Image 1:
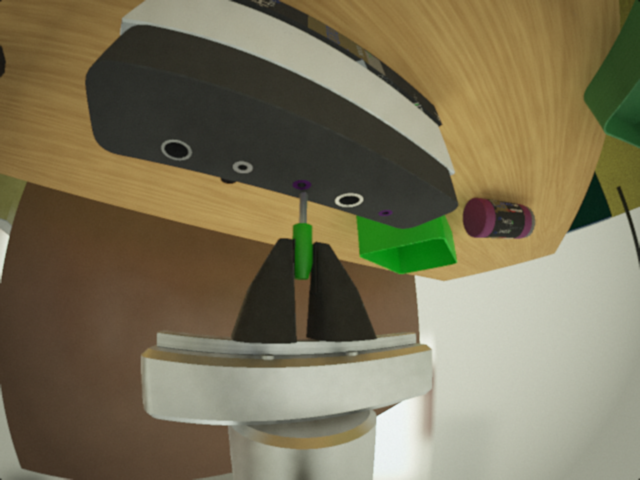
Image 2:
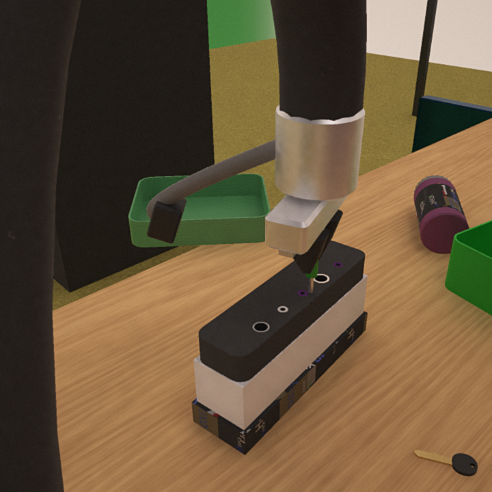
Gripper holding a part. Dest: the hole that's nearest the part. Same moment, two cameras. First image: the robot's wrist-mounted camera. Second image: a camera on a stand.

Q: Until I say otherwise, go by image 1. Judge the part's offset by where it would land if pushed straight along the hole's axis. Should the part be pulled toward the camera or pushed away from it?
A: pulled
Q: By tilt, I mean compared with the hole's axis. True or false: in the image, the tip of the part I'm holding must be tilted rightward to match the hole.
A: False
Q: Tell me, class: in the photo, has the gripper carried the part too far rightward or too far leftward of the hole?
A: It has carried it too far rightward.
